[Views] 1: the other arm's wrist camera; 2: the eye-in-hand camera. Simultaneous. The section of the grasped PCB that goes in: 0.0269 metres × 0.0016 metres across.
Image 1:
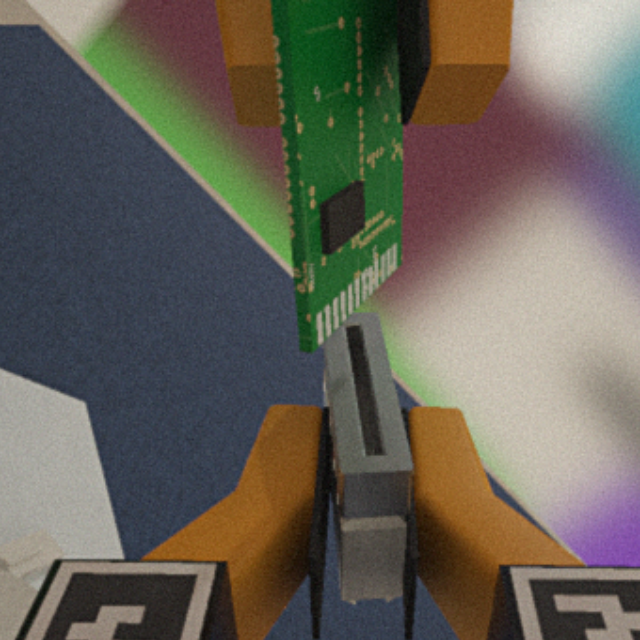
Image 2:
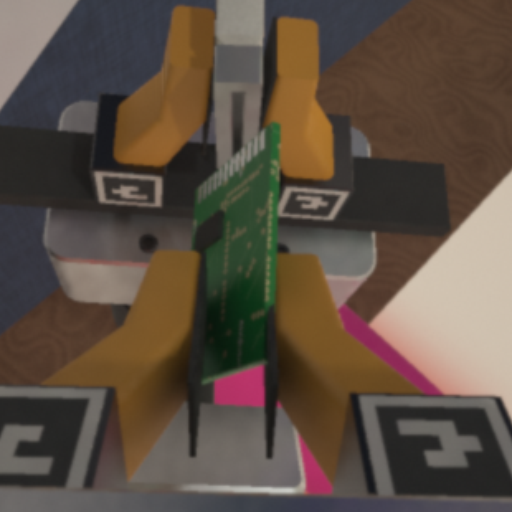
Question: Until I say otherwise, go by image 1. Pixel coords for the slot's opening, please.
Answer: [362, 381]
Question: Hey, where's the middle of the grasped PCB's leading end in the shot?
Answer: [356, 304]
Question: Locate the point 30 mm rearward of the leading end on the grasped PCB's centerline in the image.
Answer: [347, 19]
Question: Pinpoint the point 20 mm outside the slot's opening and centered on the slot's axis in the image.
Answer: [365, 227]
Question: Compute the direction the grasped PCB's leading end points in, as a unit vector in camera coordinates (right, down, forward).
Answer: [0.02, 0.81, 0.59]
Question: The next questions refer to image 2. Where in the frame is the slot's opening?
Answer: [237, 133]
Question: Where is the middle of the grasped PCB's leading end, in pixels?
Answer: [234, 158]
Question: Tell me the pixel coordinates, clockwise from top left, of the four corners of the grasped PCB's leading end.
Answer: [196, 188], [272, 119], [281, 123], [203, 190]
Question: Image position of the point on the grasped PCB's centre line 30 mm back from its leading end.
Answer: [224, 322]
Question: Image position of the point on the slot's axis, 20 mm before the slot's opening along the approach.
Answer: [234, 234]
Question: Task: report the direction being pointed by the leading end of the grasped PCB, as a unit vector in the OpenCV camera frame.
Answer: [0.05, -0.93, 0.35]
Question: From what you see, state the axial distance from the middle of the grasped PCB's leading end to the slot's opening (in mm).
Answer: 7.9 mm
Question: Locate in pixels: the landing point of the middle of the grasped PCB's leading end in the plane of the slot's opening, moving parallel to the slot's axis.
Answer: [235, 118]
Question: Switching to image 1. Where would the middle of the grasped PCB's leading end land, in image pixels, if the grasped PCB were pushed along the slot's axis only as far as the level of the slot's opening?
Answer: [355, 358]
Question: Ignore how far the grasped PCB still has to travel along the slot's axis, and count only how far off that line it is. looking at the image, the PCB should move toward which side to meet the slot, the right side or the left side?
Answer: the right side
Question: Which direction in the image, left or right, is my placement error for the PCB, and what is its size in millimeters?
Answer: Left, 0.9 mm
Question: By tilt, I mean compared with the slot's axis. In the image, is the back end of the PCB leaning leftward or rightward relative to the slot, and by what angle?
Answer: Leftward, 2°
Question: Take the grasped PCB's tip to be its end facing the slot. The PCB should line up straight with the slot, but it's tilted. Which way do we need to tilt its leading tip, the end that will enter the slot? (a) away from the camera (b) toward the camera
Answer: a
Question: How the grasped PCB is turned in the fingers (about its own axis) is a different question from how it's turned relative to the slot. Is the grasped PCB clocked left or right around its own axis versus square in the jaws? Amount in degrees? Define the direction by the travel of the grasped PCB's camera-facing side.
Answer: Left, 29 deg
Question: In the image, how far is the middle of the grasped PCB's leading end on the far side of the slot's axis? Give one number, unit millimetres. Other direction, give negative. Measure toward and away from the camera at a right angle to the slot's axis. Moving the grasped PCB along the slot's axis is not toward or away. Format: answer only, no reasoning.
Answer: 5.2
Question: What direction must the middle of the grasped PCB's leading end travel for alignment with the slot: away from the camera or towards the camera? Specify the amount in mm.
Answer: Towards, 5.2 mm
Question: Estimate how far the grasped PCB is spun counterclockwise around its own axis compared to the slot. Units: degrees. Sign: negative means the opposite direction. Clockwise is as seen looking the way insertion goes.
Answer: -29
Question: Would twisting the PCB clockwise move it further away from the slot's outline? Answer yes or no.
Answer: Yes
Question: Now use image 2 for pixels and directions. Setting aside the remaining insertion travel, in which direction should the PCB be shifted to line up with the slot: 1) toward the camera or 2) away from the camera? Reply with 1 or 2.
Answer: 2
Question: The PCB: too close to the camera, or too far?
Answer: Too close
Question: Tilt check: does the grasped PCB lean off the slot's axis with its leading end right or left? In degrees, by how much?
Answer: Right, 2 deg
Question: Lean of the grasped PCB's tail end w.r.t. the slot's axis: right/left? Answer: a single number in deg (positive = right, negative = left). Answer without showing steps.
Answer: -2
